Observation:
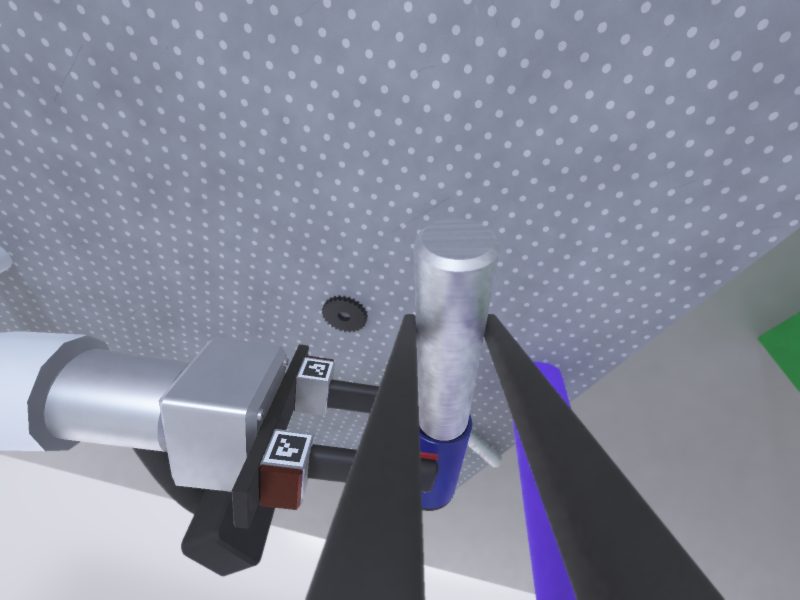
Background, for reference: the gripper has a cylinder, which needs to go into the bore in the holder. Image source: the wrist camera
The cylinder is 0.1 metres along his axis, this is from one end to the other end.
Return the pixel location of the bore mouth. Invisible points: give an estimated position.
(439, 416)
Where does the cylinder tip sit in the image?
(442, 417)
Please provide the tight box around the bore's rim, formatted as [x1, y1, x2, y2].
[410, 395, 468, 441]
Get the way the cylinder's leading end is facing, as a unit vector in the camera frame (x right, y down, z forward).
[0.02, 0.71, 0.70]
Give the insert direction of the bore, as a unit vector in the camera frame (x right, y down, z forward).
[-0.11, 0.88, 0.47]
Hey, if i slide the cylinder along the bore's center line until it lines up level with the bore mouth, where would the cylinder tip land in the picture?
(440, 425)
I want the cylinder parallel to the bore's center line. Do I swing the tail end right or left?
right
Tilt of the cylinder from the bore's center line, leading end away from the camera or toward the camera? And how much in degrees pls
away, 18°
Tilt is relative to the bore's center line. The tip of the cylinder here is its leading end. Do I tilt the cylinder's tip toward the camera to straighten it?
Yes.
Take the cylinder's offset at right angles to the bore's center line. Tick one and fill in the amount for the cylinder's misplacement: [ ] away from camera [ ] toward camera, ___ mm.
Toward camera, 5 mm
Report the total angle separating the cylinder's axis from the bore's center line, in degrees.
18°
